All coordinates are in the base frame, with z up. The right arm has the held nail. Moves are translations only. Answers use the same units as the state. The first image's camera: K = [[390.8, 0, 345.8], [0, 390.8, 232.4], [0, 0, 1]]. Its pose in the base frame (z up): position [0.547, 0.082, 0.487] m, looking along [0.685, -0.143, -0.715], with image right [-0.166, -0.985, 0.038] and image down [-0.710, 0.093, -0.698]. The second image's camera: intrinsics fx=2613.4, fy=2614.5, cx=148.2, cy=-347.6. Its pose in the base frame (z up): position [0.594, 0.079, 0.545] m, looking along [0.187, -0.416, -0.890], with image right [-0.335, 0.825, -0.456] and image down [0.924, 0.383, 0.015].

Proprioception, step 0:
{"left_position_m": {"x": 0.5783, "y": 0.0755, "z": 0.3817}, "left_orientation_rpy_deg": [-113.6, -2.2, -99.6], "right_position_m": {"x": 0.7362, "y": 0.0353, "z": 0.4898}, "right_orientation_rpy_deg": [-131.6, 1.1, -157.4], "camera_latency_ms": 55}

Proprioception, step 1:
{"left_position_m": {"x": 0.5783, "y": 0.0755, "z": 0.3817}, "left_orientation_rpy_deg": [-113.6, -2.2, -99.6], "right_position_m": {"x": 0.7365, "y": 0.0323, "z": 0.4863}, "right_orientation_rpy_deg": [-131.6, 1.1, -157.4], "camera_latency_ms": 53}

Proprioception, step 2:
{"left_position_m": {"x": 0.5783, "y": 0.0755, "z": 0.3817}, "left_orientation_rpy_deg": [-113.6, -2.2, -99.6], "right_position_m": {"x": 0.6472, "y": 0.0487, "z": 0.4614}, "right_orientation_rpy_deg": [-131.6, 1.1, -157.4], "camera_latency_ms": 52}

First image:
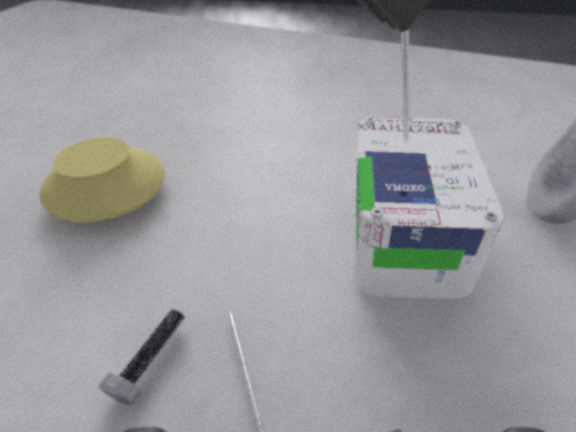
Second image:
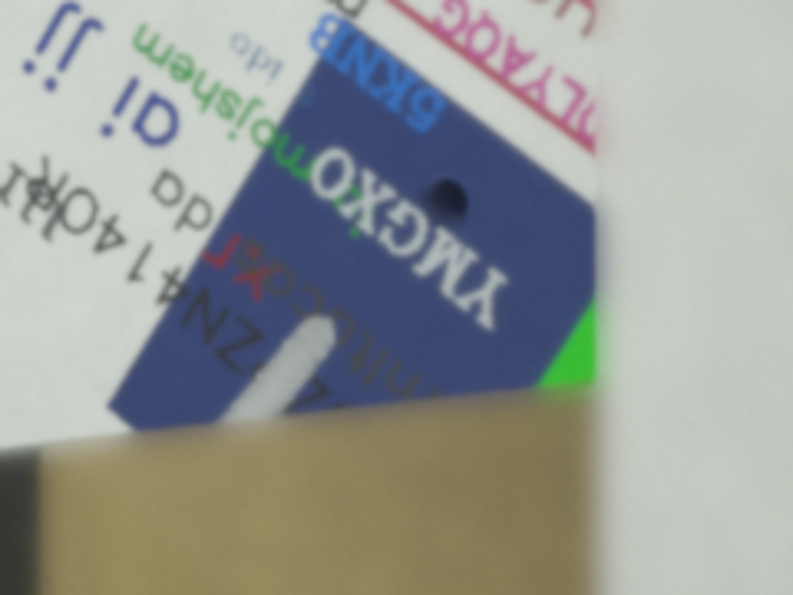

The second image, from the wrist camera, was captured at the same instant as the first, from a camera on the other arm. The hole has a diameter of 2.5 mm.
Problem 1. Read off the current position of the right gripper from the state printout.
{"x": 0.6472, "y": 0.0487, "z": 0.4614}
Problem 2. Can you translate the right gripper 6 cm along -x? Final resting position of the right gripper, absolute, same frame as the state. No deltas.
{"x": 0.5872, "y": 0.0487, "z": 0.4614}
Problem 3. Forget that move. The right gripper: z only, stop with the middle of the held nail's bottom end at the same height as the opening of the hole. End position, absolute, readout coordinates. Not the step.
{"x": 0.6472, "y": 0.0487, "z": 0.4431}
